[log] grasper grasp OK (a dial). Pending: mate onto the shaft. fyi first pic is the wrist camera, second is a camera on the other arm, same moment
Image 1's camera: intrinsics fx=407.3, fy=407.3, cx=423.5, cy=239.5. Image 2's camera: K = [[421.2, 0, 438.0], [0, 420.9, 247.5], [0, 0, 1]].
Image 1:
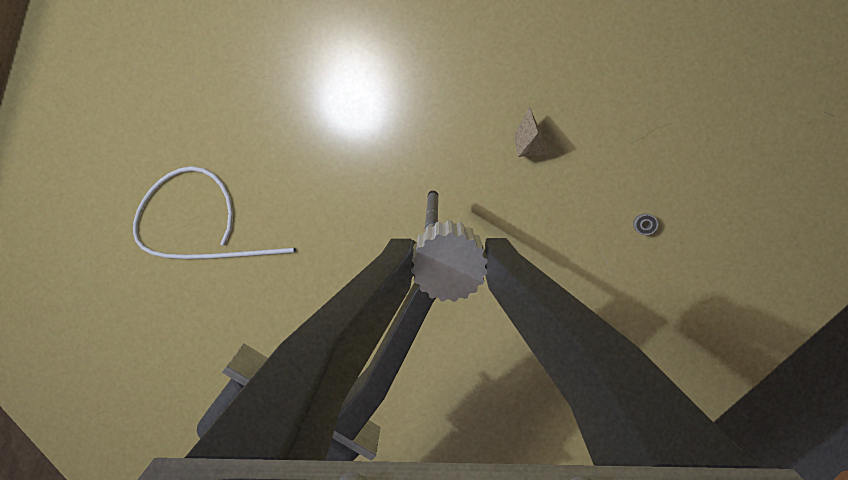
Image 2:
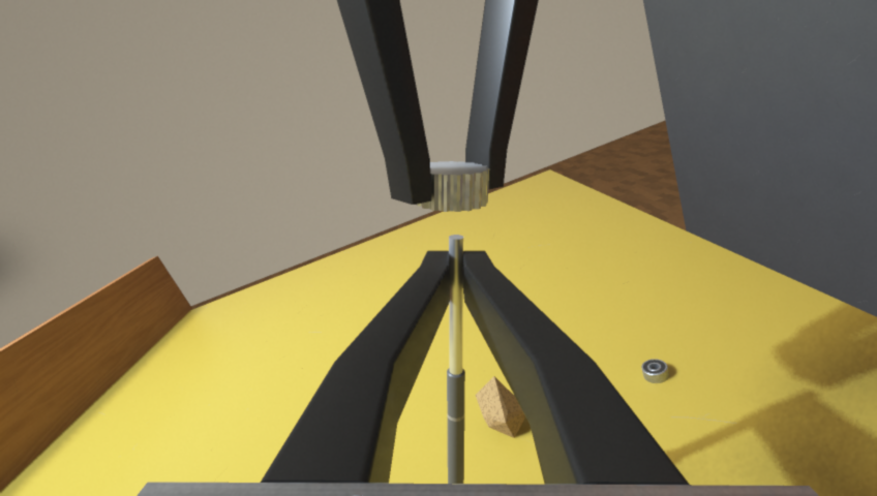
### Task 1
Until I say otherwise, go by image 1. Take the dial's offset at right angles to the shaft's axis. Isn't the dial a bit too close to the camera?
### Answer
Yes
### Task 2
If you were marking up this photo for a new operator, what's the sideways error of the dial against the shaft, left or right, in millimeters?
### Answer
Right, 9.1 mm
